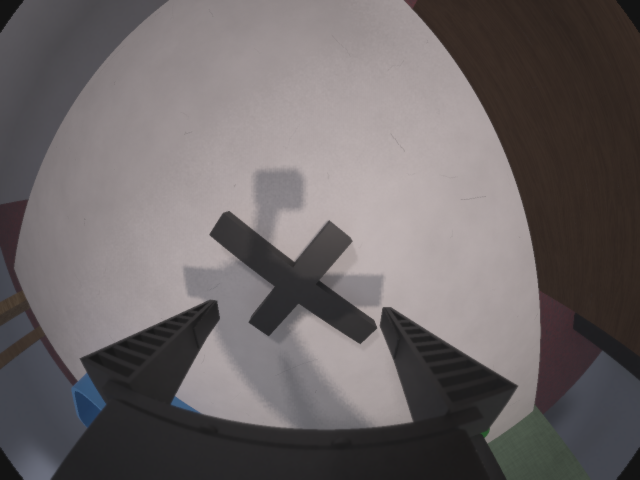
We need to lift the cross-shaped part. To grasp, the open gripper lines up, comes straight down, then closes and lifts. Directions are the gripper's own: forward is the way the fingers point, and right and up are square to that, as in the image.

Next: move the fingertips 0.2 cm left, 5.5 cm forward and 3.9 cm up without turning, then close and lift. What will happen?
A finger hits the cross-shaped part on the way in.

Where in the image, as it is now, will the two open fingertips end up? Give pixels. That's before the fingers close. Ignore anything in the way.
(240, 227) and (365, 230)

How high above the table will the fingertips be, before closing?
0.6 cm

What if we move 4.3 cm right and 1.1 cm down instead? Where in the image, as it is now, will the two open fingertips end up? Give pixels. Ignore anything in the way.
(291, 331) and (442, 327)

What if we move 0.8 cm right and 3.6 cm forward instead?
(247, 286) and (379, 290)

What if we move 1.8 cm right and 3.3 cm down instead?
(253, 357) and (399, 358)

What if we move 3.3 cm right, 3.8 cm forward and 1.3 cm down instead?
(283, 303) and (408, 303)

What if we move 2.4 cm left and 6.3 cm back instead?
(121, 368) and (349, 409)

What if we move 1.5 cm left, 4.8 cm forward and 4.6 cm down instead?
(231, 327) and (341, 334)

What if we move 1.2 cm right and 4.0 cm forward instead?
(255, 284) and (384, 287)
